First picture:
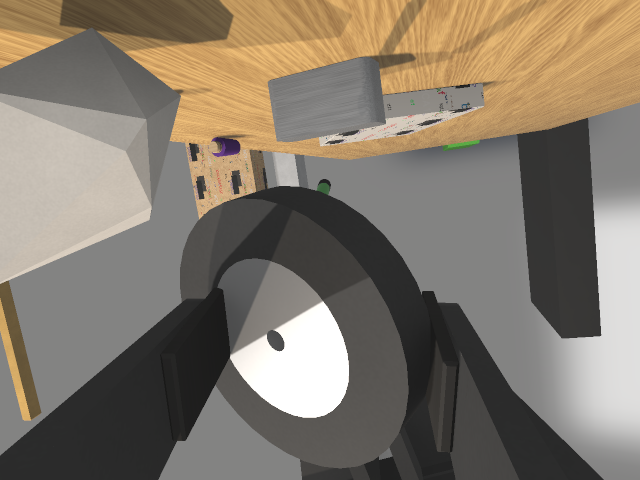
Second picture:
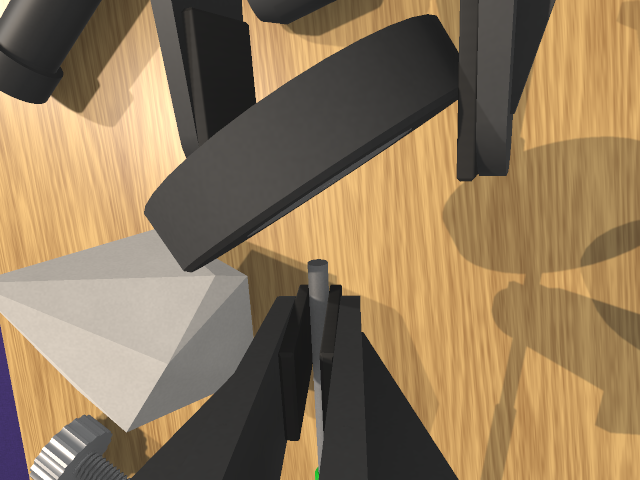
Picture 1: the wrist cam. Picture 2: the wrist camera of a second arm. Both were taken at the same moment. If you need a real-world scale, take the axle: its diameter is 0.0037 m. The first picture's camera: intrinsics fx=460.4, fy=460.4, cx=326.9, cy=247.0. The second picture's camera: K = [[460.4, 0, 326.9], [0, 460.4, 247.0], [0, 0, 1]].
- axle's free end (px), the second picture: [317, 262]
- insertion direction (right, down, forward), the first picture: [0.05, -0.32, 0.95]
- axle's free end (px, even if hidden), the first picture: [299, 278]
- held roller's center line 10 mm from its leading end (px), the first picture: [277, 339]

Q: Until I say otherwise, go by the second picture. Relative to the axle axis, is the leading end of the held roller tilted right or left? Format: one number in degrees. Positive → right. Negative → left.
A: 30.7

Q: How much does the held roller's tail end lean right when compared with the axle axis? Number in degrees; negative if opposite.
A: -30.7
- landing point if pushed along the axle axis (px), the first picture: [315, 286]
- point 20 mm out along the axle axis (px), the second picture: [312, 151]
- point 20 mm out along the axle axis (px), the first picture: [288, 318]
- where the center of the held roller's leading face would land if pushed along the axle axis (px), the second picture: [331, 268]

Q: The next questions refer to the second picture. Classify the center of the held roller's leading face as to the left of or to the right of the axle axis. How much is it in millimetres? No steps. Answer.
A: 2.5 mm right
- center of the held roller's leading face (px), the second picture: [328, 183]
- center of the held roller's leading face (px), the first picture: [310, 316]

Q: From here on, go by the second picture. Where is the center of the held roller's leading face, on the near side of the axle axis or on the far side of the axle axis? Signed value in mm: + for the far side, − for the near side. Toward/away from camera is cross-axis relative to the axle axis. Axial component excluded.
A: -3.3
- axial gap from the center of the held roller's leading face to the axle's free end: 15.0 mm

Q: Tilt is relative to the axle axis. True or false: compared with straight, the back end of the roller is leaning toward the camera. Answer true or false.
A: false

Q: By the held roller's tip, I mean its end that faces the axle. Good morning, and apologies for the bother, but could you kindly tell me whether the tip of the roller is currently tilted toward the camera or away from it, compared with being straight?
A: Toward

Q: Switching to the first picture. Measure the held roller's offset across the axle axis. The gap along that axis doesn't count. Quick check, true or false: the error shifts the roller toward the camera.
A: False
